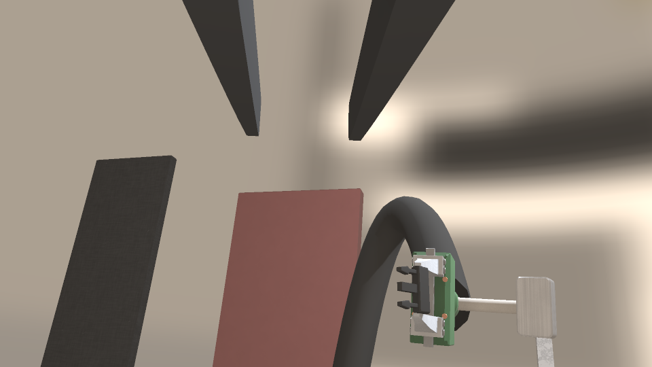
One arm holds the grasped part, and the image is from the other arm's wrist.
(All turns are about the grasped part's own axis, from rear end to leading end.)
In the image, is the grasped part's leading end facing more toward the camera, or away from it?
Toward

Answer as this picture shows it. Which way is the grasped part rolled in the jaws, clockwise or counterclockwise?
Counterclockwise

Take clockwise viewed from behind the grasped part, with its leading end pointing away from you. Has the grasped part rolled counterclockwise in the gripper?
No

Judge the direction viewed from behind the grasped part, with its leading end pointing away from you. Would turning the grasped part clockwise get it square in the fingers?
No
